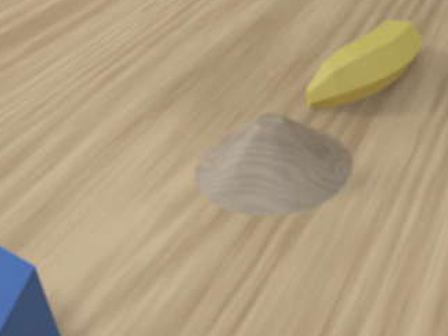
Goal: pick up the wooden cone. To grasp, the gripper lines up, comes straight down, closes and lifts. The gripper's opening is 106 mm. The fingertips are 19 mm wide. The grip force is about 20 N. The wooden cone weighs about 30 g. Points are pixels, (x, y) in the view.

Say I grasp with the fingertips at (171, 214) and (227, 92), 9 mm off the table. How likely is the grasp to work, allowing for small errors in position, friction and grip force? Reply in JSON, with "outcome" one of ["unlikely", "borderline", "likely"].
{"outcome": "unlikely"}
